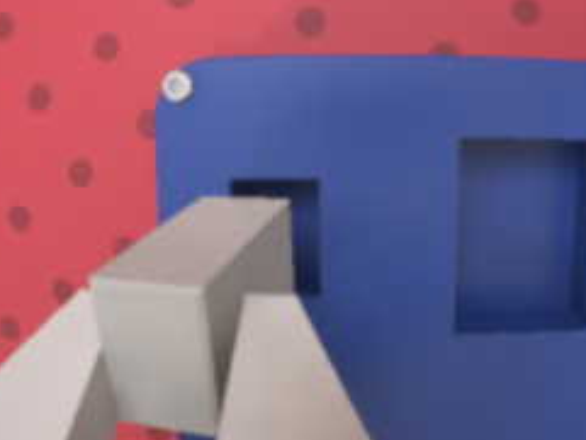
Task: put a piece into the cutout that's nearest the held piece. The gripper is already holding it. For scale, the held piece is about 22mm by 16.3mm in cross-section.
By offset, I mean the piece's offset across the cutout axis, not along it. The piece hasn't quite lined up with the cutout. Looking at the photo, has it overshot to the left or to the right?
It has overshot to the left.

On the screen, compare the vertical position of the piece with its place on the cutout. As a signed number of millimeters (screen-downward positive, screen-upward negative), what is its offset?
+1.4 mm

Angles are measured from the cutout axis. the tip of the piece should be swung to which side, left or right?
left

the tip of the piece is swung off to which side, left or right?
right

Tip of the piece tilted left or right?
Right

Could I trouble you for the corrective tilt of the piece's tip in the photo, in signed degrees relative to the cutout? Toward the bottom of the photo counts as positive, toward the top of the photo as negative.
+8°

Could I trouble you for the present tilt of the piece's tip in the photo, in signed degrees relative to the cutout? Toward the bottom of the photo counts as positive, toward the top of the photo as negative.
-8°
